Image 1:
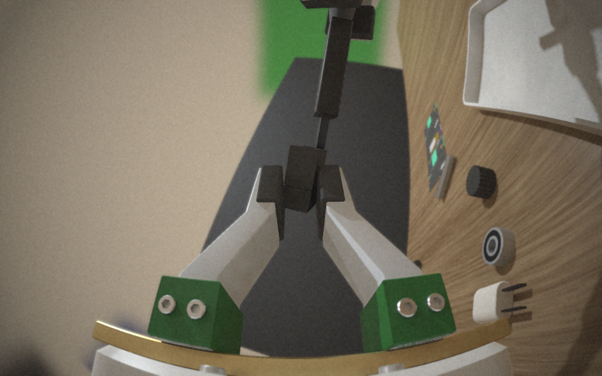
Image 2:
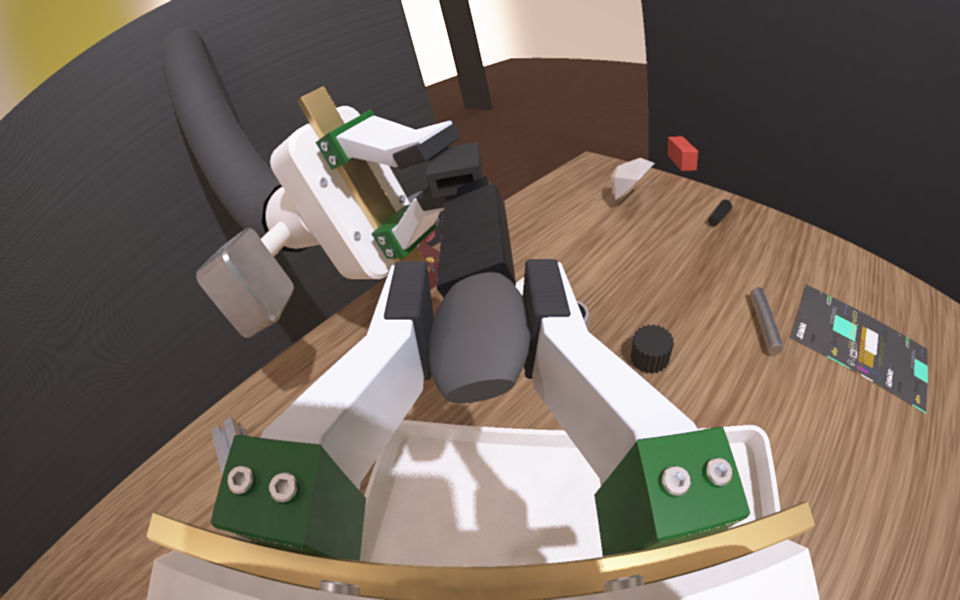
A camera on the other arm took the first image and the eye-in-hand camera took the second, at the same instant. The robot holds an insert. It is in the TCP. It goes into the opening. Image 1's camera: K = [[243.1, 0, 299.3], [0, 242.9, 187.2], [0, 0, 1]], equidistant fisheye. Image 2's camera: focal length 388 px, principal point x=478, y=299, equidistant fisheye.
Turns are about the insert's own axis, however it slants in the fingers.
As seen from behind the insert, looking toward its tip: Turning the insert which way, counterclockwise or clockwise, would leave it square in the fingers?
clockwise

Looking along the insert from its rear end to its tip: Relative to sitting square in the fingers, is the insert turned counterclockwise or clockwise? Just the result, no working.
counterclockwise
